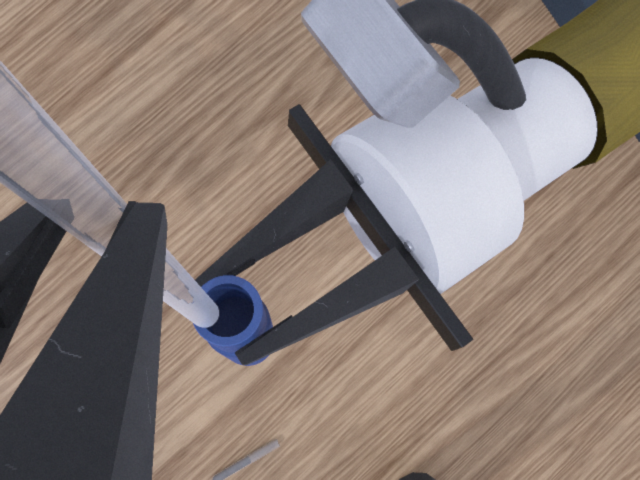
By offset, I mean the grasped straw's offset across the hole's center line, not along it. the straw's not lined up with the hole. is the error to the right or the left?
to the left
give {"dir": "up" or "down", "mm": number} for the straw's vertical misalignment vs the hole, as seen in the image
{"dir": "down", "mm": 2}
